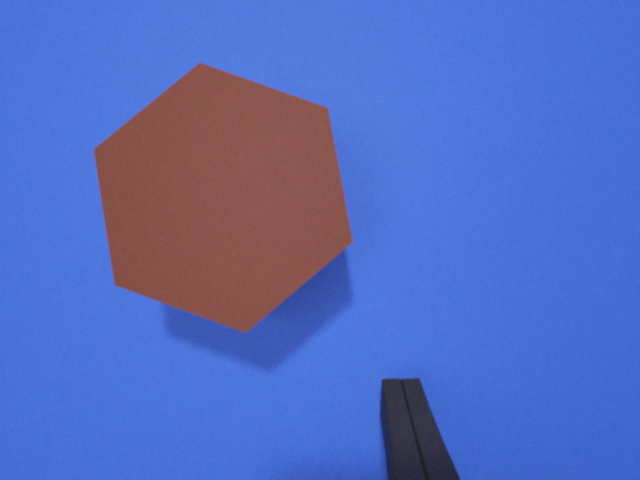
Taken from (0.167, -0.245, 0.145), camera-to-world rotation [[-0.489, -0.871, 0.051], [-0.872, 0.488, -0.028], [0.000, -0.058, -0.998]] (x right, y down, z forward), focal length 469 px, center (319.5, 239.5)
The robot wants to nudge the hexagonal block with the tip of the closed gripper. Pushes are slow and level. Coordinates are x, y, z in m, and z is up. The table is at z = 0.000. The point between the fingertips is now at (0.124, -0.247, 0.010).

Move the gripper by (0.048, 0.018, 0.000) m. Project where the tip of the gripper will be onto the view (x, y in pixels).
(262, 278)

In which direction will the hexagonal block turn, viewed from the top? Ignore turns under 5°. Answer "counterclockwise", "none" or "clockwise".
clockwise

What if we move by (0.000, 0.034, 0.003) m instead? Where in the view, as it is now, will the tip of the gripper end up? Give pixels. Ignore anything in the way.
(292, 460)

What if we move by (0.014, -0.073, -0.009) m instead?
(576, 228)
